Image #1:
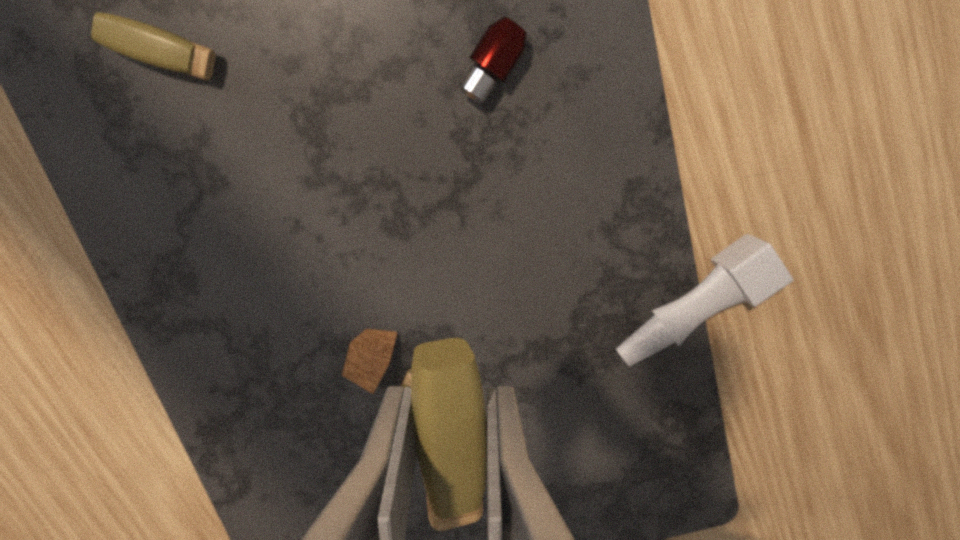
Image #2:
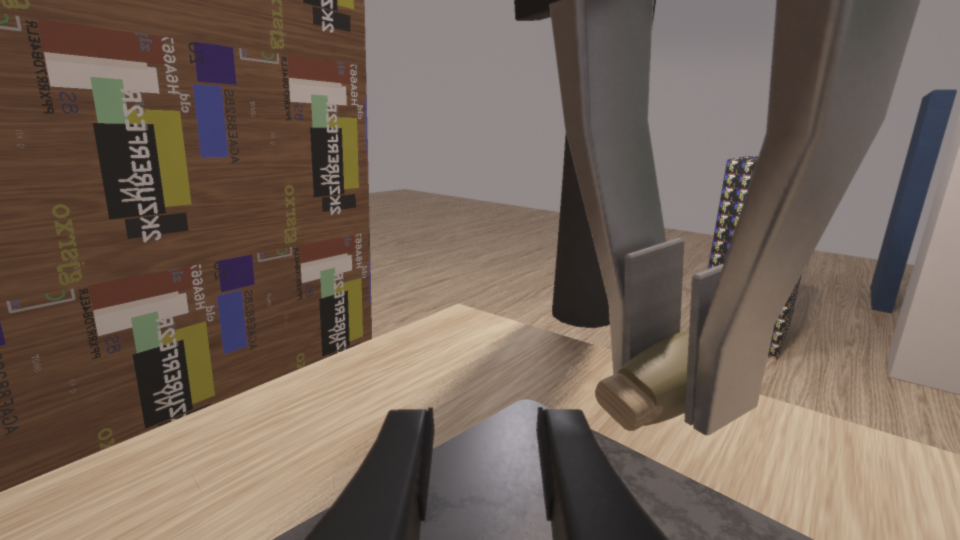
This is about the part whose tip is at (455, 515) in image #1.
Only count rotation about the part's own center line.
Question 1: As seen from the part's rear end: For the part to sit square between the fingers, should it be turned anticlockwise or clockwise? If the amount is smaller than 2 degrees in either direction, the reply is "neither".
clockwise
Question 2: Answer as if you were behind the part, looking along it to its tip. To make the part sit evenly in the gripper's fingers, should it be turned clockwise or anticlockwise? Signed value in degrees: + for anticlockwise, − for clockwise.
-17
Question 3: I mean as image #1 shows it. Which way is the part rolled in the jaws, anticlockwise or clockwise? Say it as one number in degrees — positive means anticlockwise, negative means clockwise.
+17
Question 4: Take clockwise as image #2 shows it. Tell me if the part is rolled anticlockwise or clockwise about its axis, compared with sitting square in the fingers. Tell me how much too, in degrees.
clockwise, 17 degrees
